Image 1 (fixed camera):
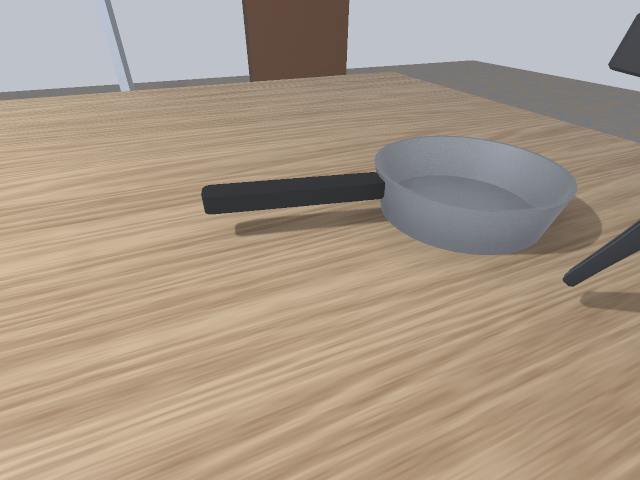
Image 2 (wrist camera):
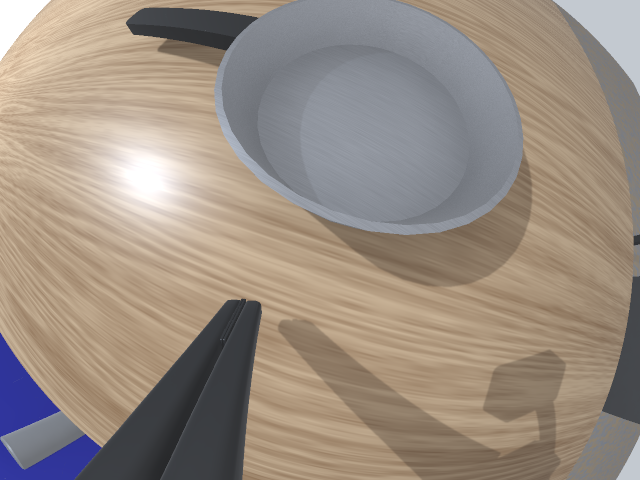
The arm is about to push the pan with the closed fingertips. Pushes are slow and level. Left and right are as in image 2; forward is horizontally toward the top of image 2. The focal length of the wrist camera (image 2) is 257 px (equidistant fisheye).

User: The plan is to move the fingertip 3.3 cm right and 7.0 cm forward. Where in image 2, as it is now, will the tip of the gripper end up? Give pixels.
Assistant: (323, 148)

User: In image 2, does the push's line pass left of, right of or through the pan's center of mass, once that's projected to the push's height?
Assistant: Through it

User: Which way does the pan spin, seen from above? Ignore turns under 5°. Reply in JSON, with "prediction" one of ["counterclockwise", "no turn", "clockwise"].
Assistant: {"prediction": "no turn"}

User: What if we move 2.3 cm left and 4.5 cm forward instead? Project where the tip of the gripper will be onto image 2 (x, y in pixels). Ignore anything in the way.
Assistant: (199, 203)

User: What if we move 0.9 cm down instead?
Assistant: (249, 303)

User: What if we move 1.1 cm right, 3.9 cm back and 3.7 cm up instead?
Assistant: (255, 439)
